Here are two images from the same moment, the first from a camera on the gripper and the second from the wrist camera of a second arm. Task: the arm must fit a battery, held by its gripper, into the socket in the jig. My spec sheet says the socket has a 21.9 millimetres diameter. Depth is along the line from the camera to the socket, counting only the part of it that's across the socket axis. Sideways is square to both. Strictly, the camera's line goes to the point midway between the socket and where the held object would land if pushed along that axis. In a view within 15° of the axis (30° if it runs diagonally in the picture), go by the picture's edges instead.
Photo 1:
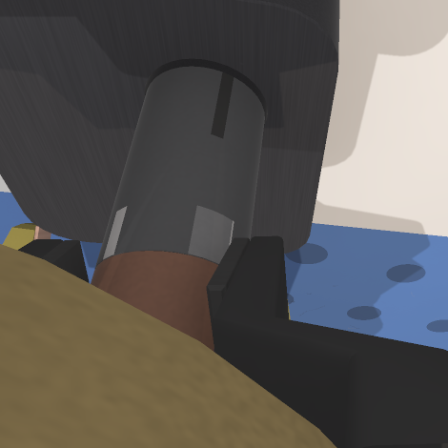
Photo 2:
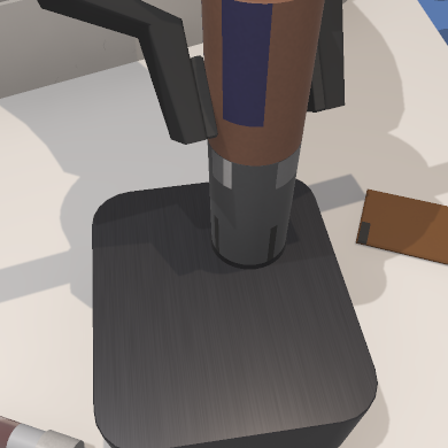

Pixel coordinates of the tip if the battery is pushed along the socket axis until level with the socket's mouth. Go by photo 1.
[207, 105]
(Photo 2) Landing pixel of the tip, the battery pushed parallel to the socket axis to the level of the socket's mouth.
[248, 237]
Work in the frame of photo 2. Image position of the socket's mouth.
[248, 237]
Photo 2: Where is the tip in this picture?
[248, 235]
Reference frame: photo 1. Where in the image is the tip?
[207, 109]
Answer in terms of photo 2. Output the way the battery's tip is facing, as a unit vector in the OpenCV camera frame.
[0.03, 0.55, 0.83]
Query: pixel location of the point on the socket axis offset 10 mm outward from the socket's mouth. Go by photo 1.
[199, 146]
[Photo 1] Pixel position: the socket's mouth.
[207, 105]
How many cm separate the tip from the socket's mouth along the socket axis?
0.10 cm
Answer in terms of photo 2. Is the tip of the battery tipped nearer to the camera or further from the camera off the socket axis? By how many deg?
nearer, 0.4°
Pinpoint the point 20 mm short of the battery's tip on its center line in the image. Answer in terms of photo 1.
[189, 197]
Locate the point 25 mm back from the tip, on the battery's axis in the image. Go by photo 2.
[252, 170]
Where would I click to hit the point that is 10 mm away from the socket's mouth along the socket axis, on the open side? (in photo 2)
[249, 214]
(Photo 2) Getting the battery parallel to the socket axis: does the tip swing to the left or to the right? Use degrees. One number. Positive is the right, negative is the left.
-0.2
